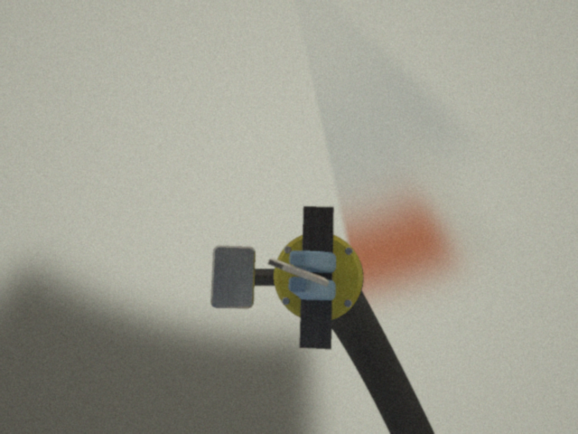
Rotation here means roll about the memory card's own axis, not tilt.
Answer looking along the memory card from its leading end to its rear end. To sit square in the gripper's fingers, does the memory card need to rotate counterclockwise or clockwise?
counterclockwise
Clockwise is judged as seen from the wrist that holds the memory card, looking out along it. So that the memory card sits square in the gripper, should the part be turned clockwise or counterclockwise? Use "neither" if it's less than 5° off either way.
clockwise
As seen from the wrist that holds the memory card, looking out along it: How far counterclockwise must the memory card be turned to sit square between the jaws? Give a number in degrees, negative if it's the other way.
-19
